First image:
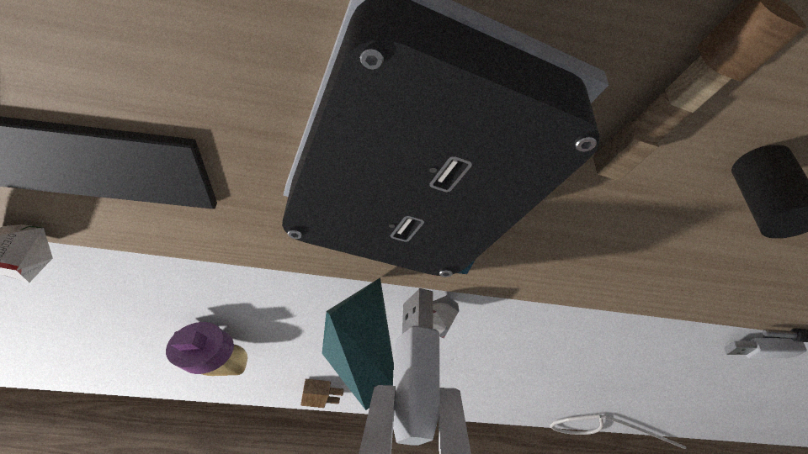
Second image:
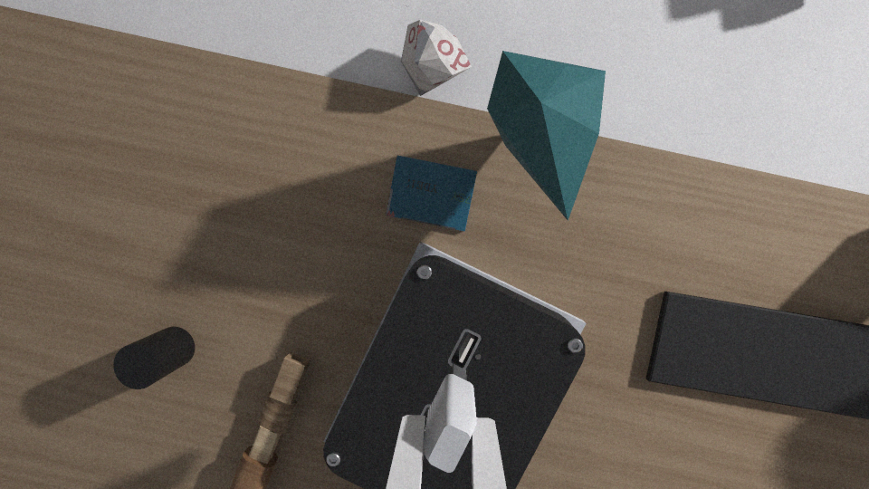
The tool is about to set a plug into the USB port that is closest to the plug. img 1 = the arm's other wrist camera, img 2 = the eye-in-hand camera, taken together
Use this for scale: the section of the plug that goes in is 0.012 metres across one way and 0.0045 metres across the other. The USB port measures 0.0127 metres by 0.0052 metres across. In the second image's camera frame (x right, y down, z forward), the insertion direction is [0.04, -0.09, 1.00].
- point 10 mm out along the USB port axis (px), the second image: (464, 358)
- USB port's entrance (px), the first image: (406, 229)
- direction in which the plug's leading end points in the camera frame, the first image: [0.04, -0.82, 0.57]
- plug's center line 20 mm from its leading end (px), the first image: (416, 363)
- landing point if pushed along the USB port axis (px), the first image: (419, 225)
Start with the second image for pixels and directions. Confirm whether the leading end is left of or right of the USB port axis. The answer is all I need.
left
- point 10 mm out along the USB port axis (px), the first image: (405, 254)
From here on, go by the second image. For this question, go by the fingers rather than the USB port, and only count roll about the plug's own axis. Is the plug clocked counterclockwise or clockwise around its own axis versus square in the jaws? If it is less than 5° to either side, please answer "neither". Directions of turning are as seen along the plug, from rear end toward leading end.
clockwise
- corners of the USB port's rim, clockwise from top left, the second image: (465, 331), (478, 337), (463, 368), (449, 362)
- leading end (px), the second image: (451, 383)
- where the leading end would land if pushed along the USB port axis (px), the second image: (451, 356)
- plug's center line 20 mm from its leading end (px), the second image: (450, 411)
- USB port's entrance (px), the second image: (464, 349)
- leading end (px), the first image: (417, 297)
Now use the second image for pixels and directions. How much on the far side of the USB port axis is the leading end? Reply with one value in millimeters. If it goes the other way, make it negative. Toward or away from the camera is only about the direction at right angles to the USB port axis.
2.4
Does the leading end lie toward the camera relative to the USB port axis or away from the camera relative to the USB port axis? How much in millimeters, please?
2.4 mm away
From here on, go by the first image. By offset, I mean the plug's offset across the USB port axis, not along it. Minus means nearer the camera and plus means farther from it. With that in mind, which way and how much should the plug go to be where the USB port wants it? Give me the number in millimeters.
+2.7 mm
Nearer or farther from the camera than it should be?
nearer
